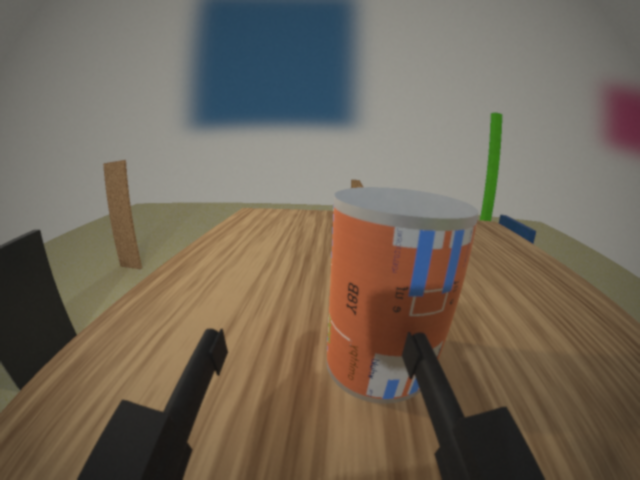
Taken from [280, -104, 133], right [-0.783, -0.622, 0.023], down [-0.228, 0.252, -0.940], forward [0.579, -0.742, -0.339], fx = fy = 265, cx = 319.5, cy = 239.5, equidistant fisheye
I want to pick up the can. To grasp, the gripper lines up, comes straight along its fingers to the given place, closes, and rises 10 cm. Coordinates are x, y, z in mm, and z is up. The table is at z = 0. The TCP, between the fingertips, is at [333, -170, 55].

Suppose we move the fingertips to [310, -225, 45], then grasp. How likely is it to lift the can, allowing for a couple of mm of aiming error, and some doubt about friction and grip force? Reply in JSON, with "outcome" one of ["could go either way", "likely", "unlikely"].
{"outcome": "could go either way"}
